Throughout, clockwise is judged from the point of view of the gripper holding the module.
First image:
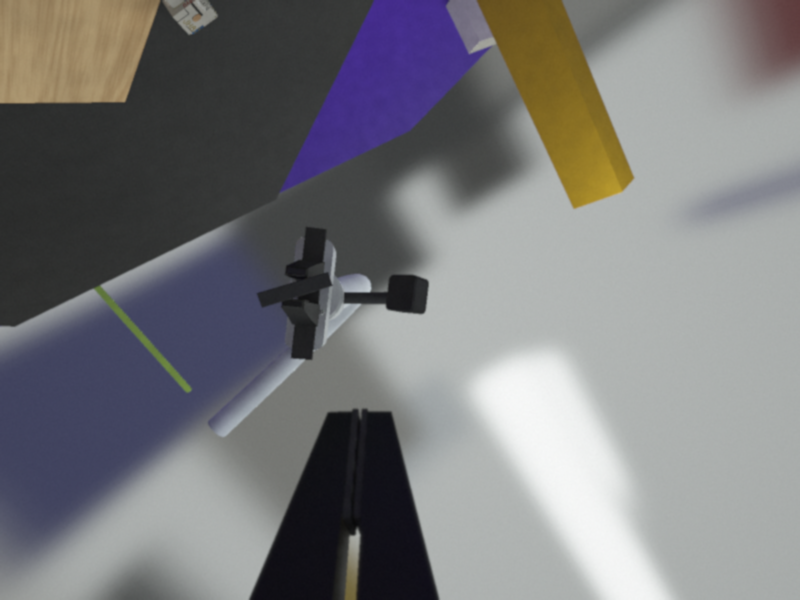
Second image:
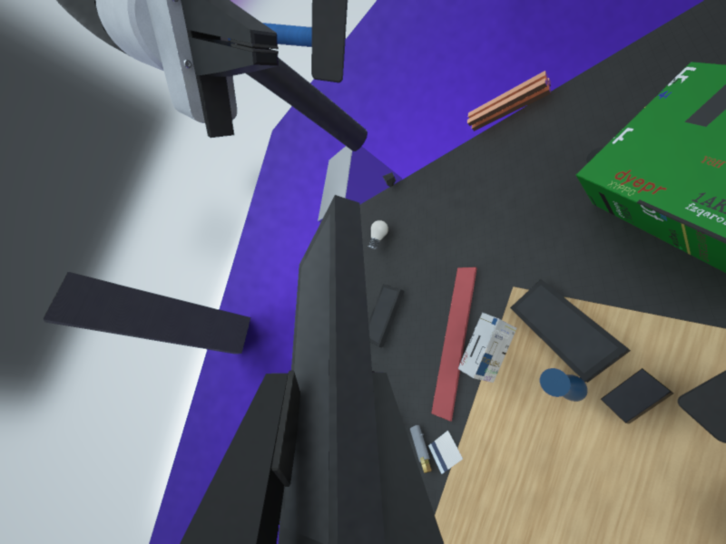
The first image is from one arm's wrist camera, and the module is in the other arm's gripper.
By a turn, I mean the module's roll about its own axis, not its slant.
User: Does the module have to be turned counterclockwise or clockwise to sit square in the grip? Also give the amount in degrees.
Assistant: counterclockwise, 25°
